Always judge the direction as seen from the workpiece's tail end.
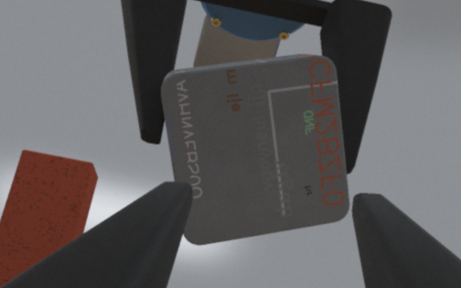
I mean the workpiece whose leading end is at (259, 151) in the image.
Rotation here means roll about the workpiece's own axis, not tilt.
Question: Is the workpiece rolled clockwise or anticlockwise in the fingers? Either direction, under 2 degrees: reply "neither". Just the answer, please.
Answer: Clockwise
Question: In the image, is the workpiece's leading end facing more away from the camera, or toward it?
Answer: Toward
